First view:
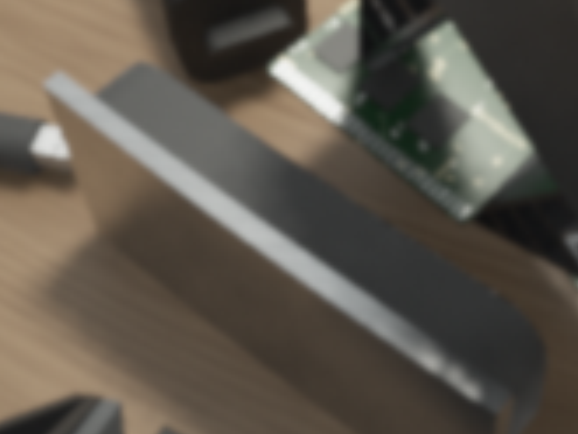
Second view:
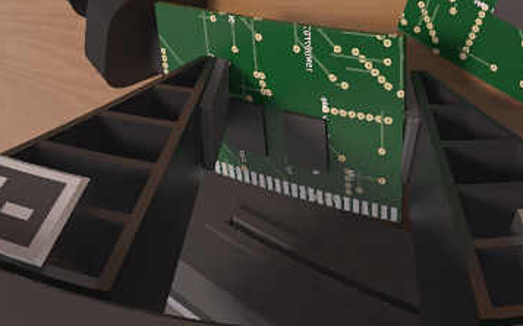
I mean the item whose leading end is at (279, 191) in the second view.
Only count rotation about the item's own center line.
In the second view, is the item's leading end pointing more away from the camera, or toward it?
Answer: away

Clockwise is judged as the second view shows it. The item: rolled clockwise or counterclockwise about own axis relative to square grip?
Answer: clockwise
